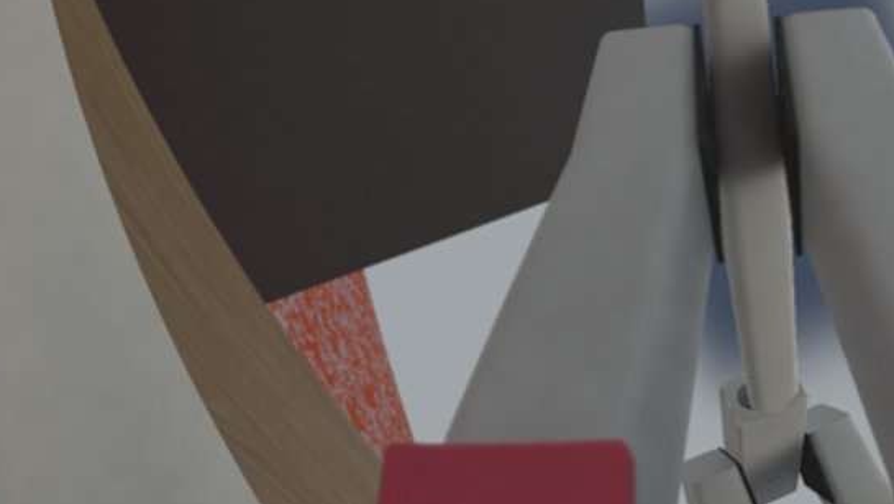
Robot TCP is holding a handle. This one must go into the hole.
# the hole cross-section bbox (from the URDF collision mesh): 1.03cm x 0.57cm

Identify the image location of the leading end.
(774, 403)
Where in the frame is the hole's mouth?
(763, 390)
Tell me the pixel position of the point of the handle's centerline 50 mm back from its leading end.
(758, 243)
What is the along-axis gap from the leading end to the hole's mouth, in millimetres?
3.0 mm
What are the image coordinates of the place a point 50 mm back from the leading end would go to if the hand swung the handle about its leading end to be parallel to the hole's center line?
(781, 234)
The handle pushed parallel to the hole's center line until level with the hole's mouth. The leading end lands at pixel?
(774, 410)
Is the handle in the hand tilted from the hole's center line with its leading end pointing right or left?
Right
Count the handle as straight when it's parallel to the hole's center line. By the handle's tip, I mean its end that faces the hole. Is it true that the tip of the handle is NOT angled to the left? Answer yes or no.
yes
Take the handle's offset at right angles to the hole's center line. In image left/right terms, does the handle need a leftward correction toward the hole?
Yes
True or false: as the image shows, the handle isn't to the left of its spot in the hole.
True
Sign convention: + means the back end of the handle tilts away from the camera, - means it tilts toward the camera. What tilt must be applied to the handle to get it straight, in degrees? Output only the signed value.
+2
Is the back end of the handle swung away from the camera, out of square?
No
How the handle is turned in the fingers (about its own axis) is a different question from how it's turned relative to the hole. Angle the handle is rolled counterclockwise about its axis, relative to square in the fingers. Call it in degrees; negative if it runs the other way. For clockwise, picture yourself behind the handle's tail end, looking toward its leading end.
24
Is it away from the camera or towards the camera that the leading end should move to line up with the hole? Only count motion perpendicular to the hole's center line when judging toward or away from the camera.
Away
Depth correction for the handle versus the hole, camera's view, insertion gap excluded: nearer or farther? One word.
farther
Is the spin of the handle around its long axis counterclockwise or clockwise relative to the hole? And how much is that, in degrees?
Counterclockwise, 3°
